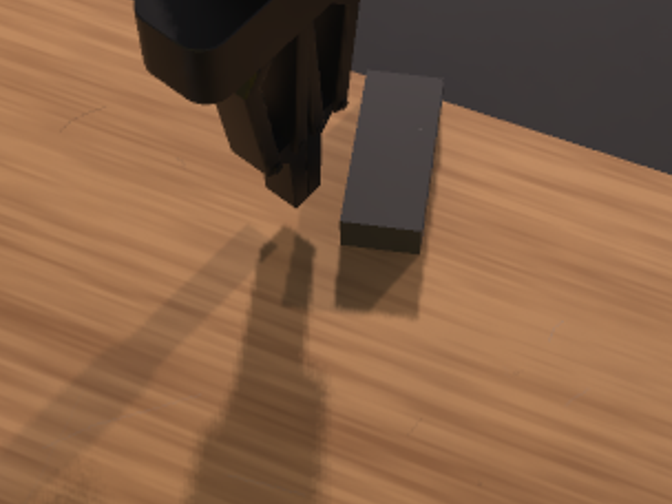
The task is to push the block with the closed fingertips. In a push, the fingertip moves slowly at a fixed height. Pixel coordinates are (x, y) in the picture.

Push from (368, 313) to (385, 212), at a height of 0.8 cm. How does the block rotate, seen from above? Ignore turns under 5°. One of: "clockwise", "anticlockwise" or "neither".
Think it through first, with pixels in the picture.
In the picture, it goes mostly up.
The center of mass is at (392, 160).
The push's line passes through the center of mass.
Pushing up, through the center of mass, slides it with almost no turn.
Answer: neither
